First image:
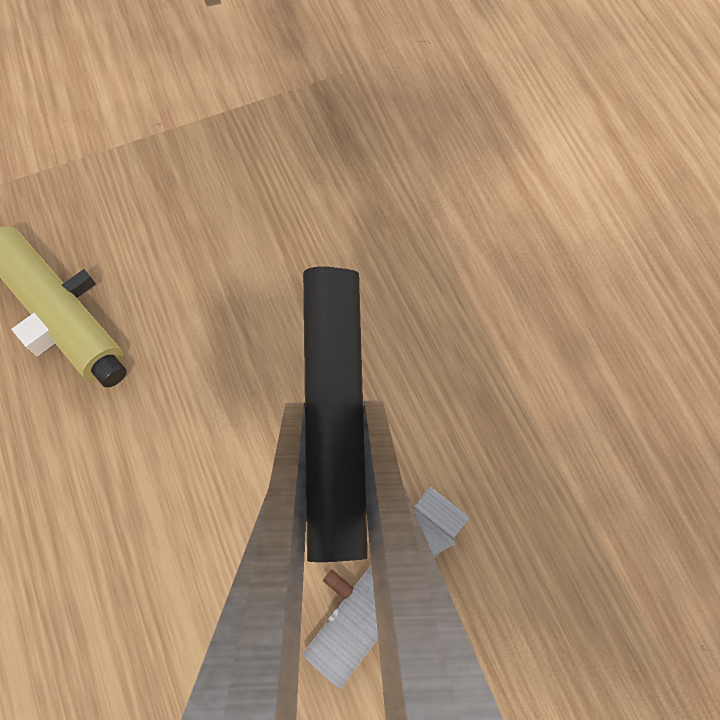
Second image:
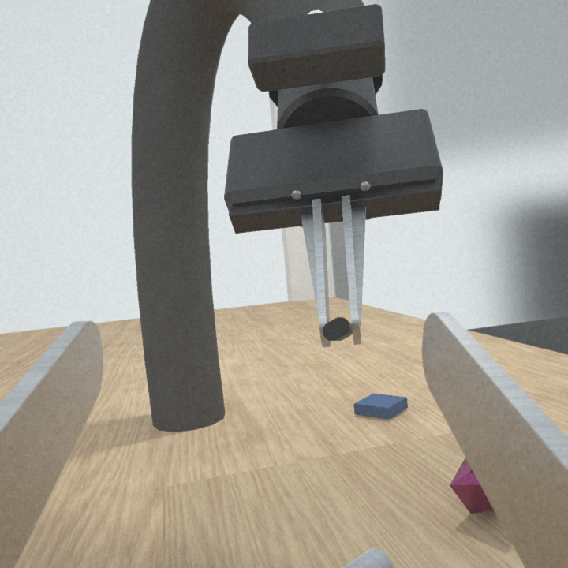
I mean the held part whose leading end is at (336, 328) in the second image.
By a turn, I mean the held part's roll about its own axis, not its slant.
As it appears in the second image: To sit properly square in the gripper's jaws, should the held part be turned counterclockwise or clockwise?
clockwise
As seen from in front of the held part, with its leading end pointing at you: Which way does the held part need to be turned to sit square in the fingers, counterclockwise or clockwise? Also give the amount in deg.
clockwise, 23.9 degrees
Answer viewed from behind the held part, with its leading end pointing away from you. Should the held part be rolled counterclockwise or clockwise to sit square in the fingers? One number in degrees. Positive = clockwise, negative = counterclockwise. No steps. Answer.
-23.9
